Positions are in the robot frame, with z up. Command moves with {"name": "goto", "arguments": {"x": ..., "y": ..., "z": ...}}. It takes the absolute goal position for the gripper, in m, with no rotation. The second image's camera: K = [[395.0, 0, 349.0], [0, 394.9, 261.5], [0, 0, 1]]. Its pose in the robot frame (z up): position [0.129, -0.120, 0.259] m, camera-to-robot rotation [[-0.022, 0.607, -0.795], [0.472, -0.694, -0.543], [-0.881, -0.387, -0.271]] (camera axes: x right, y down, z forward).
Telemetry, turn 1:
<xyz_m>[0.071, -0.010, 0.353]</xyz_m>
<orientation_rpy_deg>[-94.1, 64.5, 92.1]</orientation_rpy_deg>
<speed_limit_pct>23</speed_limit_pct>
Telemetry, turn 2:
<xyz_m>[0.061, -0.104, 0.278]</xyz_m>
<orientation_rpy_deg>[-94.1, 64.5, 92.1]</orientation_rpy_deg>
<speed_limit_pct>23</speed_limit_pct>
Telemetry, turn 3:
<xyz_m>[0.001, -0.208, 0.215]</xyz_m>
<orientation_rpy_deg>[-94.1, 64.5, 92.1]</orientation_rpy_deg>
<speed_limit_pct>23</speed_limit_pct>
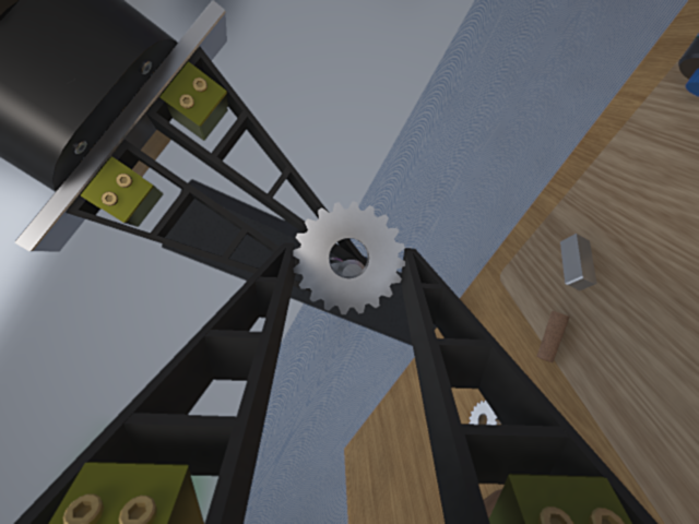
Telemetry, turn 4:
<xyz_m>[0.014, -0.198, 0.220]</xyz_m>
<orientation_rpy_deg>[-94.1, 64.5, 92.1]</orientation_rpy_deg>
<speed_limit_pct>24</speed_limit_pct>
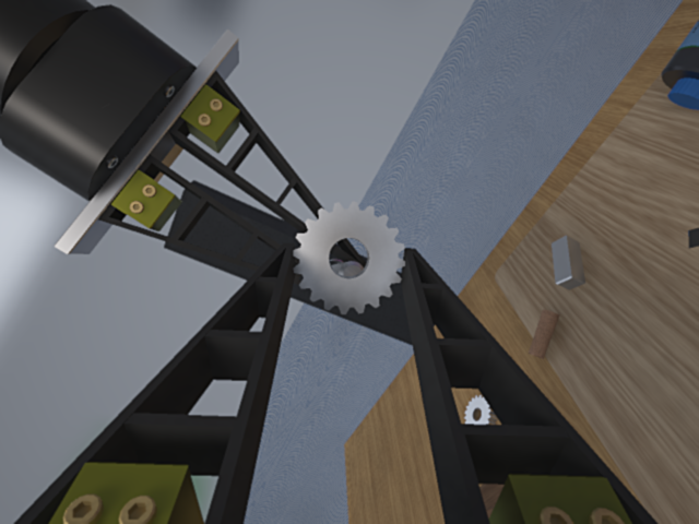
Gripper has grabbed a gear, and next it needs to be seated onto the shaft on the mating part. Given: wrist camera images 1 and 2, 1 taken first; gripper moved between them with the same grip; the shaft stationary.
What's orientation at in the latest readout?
[-94.1, 64.5, 92.1]
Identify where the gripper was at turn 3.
[0.001, -0.208, 0.215]
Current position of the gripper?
[0.014, -0.198, 0.220]
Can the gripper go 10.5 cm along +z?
{"name": "goto", "arguments": {"x": 0.014, "y": -0.198, "z": 0.325}}
